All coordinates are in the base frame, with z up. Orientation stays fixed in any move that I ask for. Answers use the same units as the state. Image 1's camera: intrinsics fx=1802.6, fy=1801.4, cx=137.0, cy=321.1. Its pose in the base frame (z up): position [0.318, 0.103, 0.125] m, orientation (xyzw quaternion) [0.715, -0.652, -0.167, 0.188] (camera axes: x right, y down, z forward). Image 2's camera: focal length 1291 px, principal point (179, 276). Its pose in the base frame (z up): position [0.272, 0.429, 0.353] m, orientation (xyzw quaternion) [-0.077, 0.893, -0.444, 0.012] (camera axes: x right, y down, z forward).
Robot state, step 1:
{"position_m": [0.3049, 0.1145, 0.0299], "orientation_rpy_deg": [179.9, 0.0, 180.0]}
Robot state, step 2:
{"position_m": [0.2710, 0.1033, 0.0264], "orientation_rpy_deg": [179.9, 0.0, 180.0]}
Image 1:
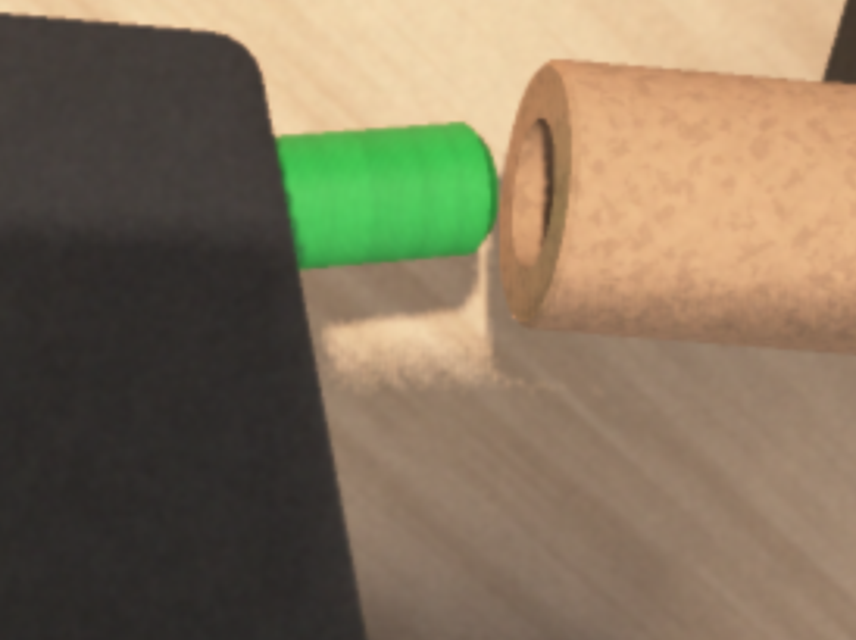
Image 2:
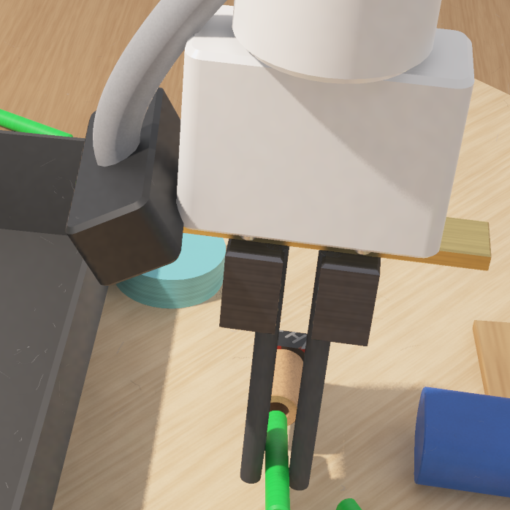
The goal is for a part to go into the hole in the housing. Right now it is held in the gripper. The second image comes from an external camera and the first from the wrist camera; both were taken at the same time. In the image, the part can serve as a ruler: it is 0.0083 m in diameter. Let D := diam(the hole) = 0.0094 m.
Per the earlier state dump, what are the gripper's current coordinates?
[0.2710, 0.1033, 0.0264]

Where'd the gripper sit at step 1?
[0.3049, 0.1145, 0.0299]

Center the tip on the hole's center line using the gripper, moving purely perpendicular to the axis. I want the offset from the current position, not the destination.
[0.0001, 0.0000, 0.0005]
